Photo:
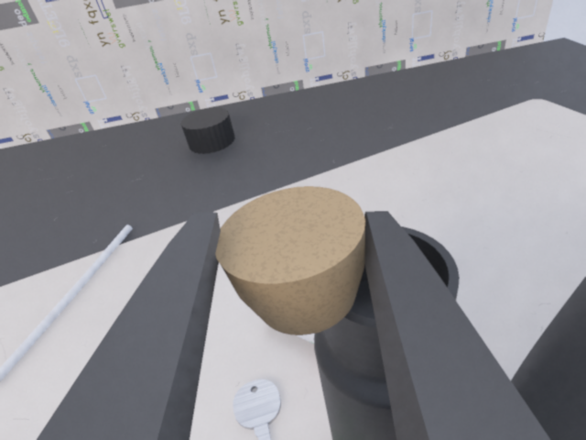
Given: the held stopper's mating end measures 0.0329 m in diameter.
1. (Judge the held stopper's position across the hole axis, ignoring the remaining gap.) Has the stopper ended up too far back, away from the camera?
No

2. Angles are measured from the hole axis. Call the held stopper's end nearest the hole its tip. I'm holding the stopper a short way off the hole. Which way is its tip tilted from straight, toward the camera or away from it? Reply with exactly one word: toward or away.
toward

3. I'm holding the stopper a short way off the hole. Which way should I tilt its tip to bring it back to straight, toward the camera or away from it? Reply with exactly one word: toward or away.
away

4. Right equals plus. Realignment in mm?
21.9 mm

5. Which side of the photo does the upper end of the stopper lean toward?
The left.

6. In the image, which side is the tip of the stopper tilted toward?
Right

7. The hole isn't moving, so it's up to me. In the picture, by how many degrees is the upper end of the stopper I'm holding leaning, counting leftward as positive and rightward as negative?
3°
